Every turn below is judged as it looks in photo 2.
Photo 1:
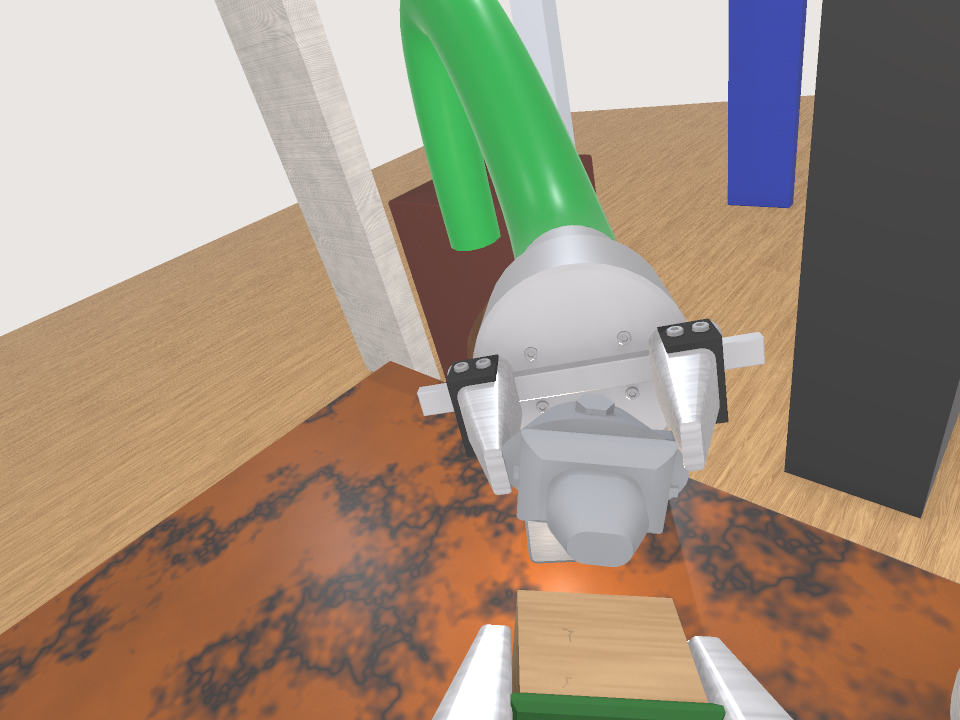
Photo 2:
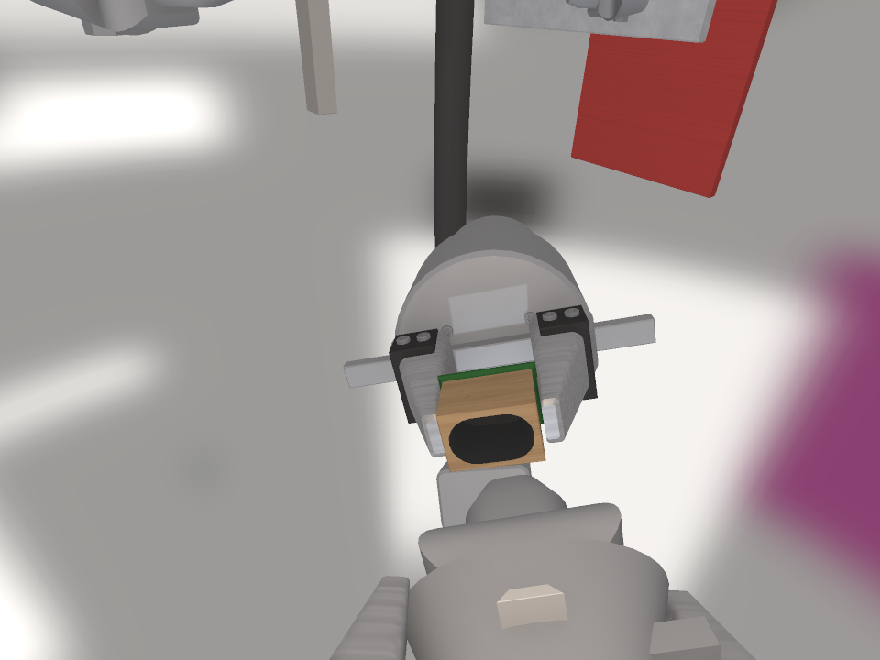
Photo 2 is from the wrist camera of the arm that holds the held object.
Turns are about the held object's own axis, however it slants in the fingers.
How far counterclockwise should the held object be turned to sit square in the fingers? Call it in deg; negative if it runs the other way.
-14.3
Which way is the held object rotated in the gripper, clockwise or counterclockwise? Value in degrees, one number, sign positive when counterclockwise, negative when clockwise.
14.3
